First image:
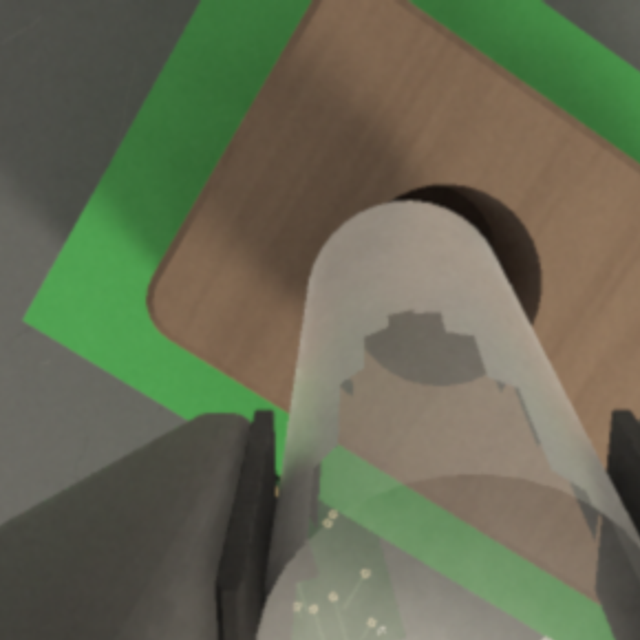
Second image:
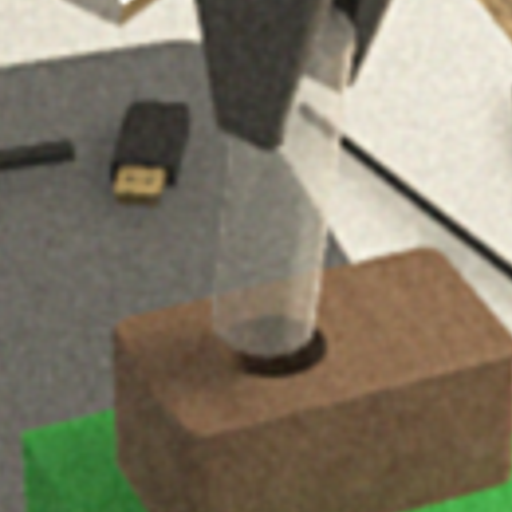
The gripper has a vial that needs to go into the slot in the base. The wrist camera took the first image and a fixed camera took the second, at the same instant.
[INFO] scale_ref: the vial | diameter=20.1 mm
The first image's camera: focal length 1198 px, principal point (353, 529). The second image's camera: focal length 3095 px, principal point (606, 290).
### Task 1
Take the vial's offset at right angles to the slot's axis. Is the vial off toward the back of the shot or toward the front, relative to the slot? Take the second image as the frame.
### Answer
Toward the front
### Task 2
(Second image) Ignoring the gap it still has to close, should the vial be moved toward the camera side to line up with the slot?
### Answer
No
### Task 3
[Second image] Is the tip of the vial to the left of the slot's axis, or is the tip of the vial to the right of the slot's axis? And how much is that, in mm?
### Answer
2.3 mm left
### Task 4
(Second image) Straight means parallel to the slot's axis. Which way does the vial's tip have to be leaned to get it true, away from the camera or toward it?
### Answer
Toward
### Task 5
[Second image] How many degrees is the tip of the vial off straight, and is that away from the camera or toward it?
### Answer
6.1°, away from the camera
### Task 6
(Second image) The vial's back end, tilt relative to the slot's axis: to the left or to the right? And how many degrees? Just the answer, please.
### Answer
5.6° right
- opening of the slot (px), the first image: (443, 287)
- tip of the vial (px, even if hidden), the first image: (405, 299)
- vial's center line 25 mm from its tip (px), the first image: (416, 371)
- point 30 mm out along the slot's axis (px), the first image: (479, 319)
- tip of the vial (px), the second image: (261, 325)
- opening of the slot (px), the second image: (273, 346)
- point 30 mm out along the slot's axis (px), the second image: (273, 221)
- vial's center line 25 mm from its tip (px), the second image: (274, 228)
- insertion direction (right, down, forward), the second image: [-0.06, 0.83, 0.56]
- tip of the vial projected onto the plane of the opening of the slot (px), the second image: (261, 358)
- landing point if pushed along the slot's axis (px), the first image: (399, 291)
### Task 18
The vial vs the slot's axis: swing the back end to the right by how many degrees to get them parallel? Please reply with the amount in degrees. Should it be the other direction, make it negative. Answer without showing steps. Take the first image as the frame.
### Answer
1.8
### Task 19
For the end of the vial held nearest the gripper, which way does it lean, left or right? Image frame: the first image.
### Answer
left
